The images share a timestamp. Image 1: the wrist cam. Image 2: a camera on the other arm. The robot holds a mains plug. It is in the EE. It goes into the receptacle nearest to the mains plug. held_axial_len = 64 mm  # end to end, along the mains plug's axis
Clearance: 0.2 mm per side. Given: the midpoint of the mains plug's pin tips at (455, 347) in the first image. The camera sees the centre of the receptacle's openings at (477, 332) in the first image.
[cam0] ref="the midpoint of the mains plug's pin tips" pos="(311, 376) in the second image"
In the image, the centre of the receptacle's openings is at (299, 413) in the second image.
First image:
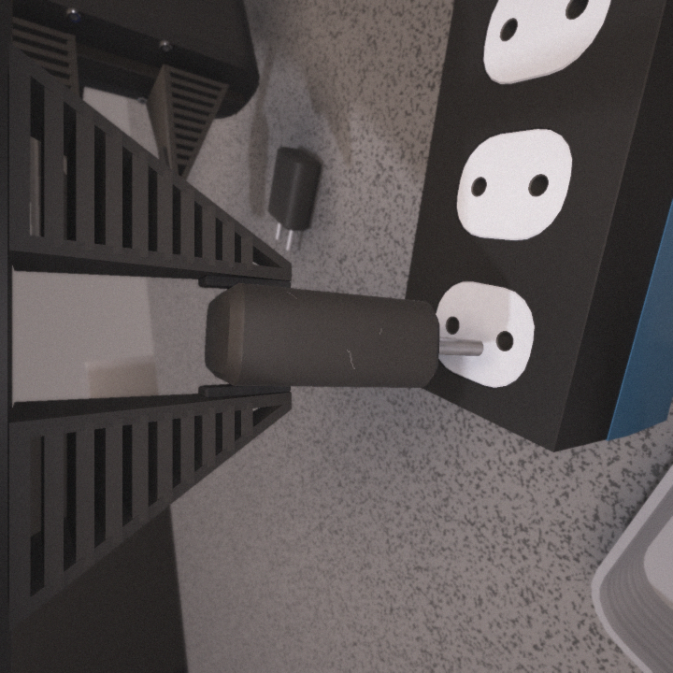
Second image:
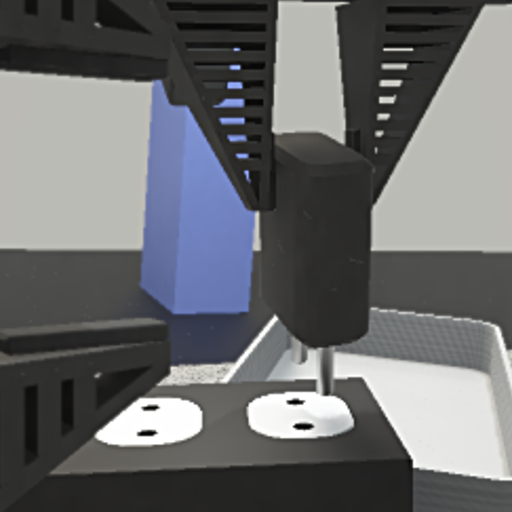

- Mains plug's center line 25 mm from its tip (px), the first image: (374, 342)
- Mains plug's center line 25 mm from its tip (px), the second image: (312, 291)
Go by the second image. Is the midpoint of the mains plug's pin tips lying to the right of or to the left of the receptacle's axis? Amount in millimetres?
Right, 3 mm
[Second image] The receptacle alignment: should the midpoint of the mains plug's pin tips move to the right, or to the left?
Left
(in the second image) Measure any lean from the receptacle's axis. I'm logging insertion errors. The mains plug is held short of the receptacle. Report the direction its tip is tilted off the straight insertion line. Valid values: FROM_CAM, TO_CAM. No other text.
FROM_CAM
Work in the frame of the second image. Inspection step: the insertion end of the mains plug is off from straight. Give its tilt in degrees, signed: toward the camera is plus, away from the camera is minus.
-11.0°
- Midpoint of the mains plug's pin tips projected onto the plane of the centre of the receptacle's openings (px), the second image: (312, 410)
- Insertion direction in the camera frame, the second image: [0.02, 0.99, 0.11]
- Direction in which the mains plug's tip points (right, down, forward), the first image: [0.92, 0.05, 0.39]
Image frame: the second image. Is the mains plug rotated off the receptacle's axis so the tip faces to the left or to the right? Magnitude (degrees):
Left, 0.9 degrees
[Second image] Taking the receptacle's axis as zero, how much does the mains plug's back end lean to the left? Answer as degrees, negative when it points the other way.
-0.9
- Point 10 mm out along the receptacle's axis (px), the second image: (299, 377)
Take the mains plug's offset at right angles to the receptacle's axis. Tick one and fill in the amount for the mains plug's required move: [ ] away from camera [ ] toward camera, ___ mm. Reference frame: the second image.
Toward camera, 2 mm
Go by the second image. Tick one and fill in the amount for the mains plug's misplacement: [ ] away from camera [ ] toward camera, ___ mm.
Away from camera, 2 mm
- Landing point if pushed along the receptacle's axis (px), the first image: (478, 346)
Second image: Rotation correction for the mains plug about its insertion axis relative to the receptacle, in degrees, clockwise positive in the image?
+14.1
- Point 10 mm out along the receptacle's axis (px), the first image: (452, 332)
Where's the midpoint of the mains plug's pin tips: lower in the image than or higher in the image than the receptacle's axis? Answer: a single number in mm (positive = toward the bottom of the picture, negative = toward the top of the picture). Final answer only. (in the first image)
+4
